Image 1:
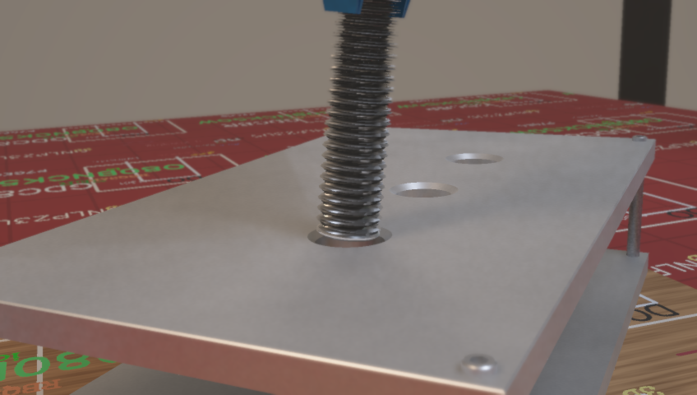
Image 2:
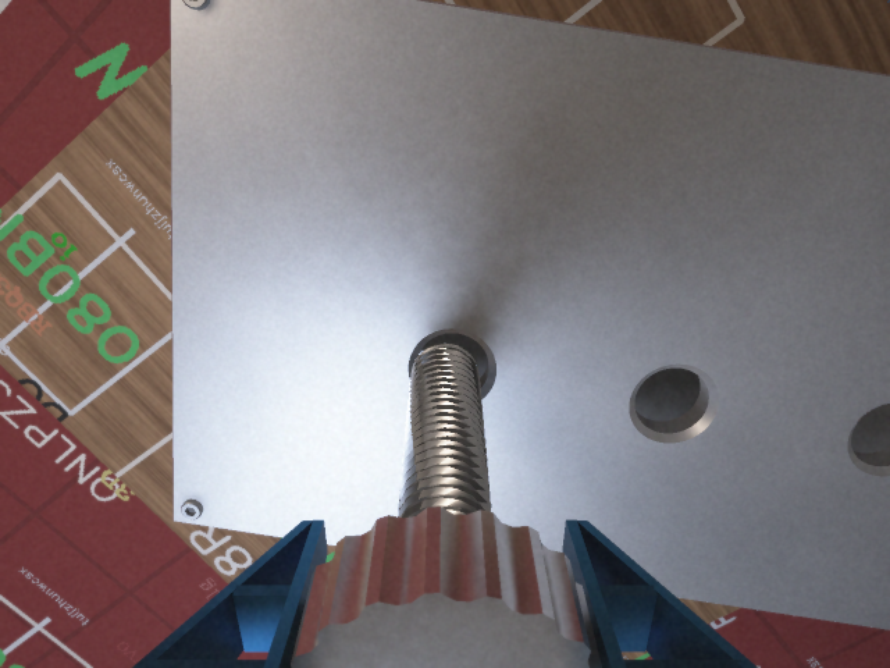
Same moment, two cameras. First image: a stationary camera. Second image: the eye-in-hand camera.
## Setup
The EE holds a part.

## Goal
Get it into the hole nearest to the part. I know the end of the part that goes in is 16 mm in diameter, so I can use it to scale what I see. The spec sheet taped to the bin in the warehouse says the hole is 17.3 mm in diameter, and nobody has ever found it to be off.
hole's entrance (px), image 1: [349, 235]
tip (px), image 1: [347, 233]
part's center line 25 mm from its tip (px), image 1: [356, 131]
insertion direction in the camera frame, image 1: [0.03, 0.97, 0.23]
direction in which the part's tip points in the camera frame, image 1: [-0.08, 0.97, 0.21]
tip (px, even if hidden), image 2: [445, 371]
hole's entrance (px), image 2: [452, 370]
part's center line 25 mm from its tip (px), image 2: [445, 434]
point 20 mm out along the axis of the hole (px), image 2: [449, 409]
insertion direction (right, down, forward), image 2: [0.04, -0.35, 0.94]
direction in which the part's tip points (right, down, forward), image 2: [0.00, -0.45, 0.90]
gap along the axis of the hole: 0.10 cm
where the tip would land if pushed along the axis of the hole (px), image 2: [445, 370]
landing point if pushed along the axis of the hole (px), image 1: [347, 237]

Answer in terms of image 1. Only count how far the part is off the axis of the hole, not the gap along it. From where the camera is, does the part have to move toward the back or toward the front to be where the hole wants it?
back

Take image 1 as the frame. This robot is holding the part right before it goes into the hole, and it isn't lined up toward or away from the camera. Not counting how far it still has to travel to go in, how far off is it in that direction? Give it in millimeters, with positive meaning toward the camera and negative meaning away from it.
+1.6 mm

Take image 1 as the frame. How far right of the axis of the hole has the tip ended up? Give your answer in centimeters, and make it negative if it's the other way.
-0.05

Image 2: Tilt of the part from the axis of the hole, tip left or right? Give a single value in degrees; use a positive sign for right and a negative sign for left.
-3.1
